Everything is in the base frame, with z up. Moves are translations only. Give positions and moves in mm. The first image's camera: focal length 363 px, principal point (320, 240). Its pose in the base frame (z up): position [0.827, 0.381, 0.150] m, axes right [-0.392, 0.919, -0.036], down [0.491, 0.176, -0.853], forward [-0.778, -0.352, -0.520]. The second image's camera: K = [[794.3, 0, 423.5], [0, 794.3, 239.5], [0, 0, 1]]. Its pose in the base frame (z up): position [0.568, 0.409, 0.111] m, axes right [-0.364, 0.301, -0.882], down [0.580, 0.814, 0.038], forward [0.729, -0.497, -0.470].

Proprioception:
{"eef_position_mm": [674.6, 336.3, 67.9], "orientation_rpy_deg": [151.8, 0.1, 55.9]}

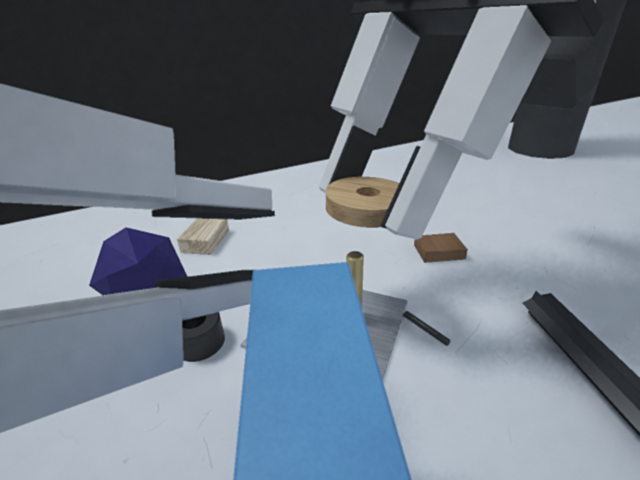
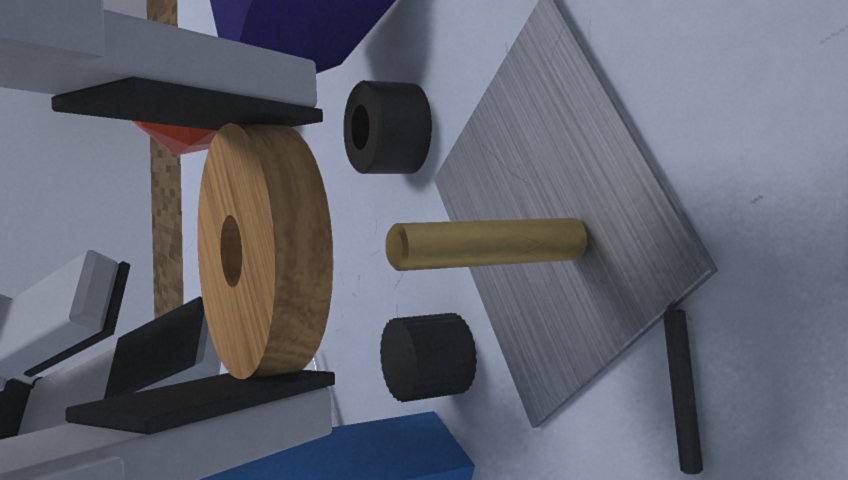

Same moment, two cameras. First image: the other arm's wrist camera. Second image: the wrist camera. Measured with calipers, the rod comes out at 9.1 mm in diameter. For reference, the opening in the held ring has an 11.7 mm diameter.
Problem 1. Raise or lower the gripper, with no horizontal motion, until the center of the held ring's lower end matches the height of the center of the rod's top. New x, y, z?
[674.6, 336.3, 44.1]

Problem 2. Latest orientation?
[151.8, 0.1, 55.9]

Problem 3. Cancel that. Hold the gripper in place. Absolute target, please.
[674.6, 336.3, 67.9]
